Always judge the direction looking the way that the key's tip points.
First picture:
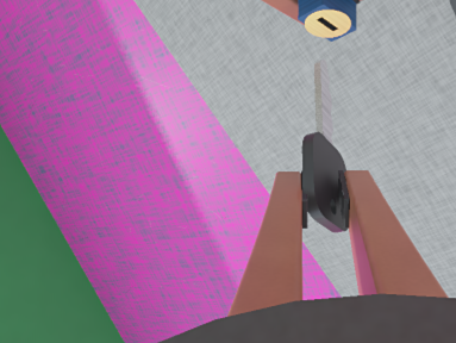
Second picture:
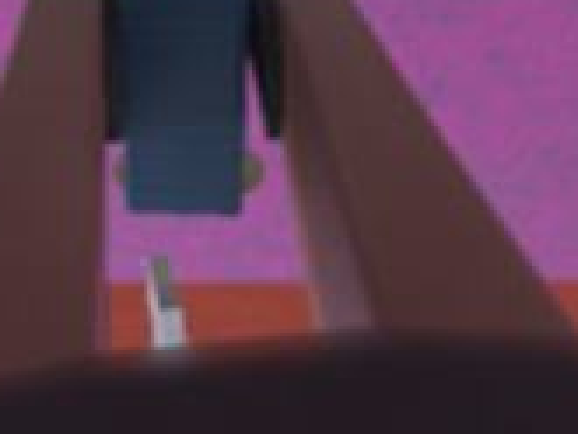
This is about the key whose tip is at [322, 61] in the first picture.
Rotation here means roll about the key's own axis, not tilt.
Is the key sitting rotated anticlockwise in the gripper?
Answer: Yes
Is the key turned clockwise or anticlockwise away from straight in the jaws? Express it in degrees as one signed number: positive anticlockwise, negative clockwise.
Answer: 26
